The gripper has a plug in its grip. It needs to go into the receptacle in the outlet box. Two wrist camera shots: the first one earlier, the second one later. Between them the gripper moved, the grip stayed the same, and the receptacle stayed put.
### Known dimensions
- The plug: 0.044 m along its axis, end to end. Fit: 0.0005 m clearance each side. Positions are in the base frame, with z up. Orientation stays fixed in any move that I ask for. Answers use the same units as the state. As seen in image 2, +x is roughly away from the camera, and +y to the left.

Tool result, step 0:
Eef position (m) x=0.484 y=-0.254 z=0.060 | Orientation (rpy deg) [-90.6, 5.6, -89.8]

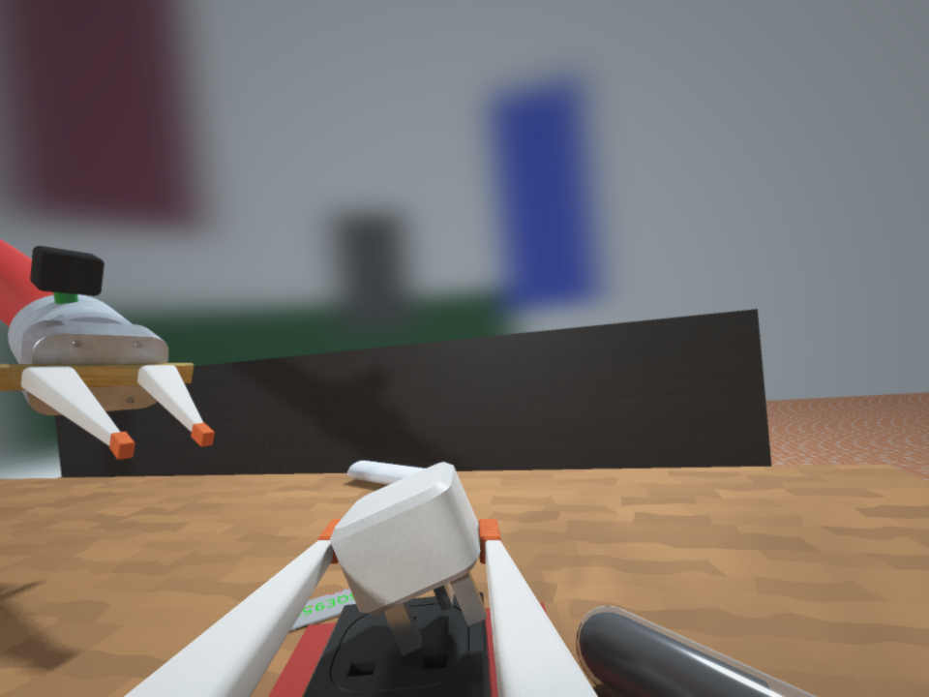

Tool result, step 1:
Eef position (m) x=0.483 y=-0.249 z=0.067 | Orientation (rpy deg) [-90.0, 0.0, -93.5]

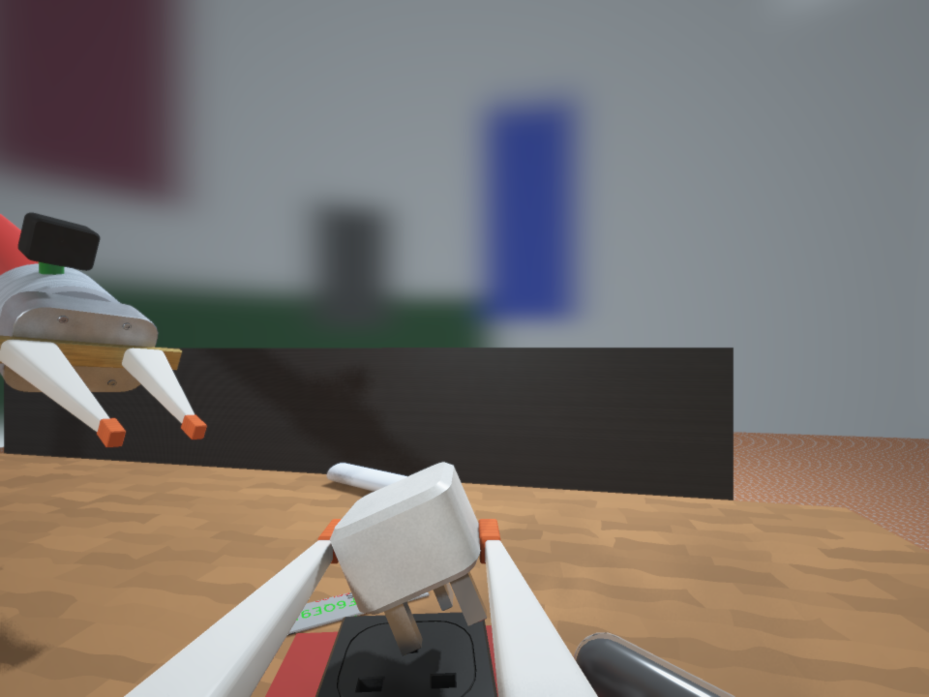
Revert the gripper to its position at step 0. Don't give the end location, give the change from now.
x=0.001 y=-0.005 z=-0.007
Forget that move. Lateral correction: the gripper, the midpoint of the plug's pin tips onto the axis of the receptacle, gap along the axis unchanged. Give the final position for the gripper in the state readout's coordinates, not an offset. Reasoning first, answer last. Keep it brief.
Now at x=0.483 y=-0.249 z=0.067
Move by x=-0.002 y=0.013 z=0.000
x: 0.483 - 0.002 = 0.481
y: -0.249 + 0.013 = -0.236
z: 0.067 + 0.000 = 0.067
So: x=0.481 y=-0.236 z=0.067
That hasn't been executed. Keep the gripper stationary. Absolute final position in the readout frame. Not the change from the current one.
x=0.483 y=-0.249 z=0.067
